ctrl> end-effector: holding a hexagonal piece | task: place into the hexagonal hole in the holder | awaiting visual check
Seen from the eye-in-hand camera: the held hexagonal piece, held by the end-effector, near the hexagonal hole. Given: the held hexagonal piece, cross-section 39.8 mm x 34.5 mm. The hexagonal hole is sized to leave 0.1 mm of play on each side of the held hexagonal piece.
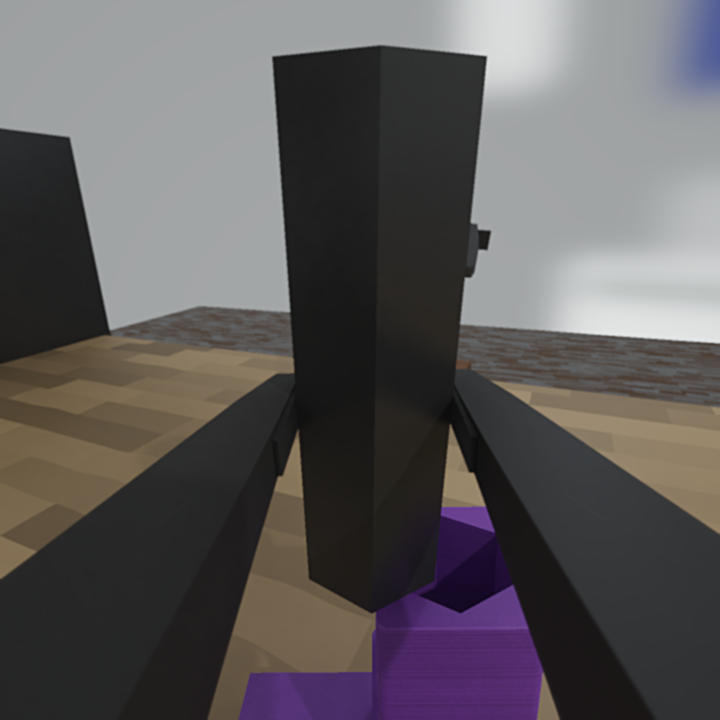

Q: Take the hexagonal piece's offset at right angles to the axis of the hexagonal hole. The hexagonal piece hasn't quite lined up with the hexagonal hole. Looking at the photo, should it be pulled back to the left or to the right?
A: It should be pulled back to the right.

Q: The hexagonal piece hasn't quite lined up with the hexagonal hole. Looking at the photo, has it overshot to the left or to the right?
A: It has overshot to the left.

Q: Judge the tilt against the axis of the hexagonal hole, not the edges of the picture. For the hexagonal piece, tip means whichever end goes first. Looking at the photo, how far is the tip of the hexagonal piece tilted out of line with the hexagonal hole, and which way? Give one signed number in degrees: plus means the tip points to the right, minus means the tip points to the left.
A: -3°

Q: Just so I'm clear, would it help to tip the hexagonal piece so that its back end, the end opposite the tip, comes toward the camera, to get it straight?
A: No

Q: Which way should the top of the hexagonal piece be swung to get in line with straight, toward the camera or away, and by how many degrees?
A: Away from the camera, 8°

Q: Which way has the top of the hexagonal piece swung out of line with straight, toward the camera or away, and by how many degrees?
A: Toward the camera, 8°
